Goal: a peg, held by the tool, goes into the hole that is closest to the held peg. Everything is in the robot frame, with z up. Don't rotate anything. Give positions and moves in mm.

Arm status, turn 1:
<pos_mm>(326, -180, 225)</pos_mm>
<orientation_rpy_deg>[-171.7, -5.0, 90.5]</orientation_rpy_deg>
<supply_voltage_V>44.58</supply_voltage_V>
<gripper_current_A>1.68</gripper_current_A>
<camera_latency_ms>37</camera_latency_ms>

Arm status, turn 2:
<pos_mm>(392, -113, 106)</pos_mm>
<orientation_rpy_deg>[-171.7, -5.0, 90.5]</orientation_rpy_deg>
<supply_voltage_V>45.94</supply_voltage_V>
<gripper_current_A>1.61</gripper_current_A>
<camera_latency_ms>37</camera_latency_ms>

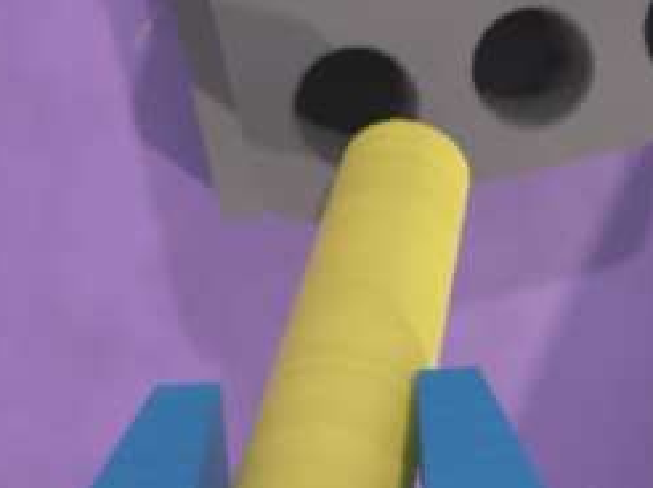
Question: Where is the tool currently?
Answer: (392, -113, 106)
